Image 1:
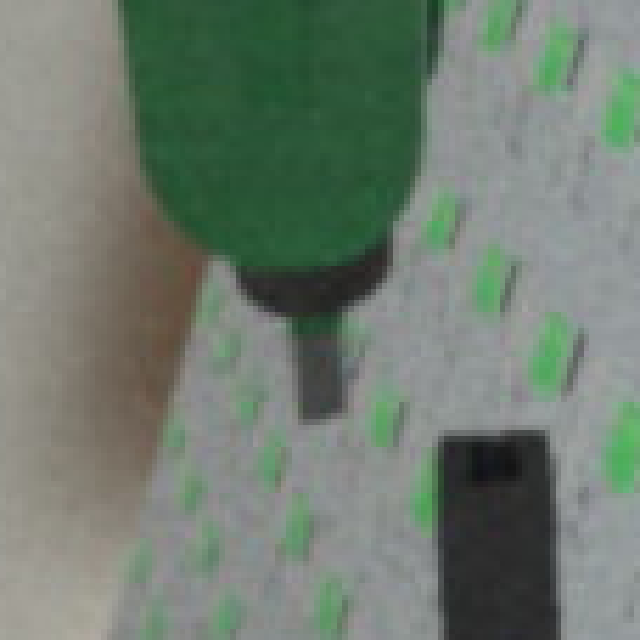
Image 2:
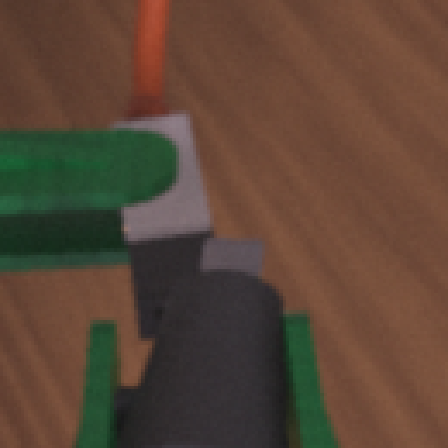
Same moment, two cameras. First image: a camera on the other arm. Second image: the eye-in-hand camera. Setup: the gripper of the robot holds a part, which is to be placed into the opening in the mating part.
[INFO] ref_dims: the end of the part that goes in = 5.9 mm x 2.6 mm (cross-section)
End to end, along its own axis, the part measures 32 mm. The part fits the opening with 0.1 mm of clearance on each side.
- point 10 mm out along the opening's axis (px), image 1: [487, 279]
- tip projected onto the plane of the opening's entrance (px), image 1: [329, 428]
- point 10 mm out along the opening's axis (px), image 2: [194, 382]

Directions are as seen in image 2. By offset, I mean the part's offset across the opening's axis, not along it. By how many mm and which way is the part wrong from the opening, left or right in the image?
6.7 mm right

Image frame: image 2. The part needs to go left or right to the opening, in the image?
Left
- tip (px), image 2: [235, 248]
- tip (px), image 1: [327, 393]

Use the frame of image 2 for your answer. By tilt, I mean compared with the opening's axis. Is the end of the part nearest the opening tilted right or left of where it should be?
right

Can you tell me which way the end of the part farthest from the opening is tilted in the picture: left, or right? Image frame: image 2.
Left
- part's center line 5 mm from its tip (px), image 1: [319, 316]

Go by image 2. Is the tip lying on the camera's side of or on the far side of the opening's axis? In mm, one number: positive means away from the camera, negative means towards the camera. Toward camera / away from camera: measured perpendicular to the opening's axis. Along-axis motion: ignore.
-8.4

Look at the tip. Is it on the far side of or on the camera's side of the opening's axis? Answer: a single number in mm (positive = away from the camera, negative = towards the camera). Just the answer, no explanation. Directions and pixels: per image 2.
-8.4

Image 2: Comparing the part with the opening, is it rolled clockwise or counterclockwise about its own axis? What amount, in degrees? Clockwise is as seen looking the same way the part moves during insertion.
clockwise, 2°
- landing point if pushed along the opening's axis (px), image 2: [232, 236]
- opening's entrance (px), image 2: [182, 314]
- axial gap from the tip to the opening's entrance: 2.0 mm
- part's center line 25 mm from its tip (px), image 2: [205, 435]
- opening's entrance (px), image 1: [494, 463]

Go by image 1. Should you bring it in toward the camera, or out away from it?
In toward the camera

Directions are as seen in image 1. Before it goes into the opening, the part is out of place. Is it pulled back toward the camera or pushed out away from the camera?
Pushed out
